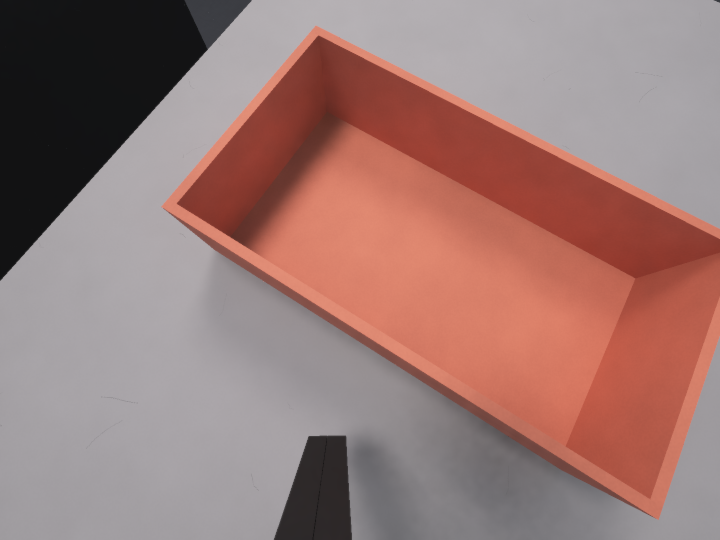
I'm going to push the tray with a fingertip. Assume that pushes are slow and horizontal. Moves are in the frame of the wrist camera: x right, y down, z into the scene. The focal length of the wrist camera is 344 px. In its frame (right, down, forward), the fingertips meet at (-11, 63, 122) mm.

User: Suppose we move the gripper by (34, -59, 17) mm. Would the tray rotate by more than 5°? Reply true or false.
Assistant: false

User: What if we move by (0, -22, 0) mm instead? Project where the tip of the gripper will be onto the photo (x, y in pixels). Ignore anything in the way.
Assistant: (328, 384)

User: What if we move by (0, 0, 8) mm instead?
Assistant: (330, 436)
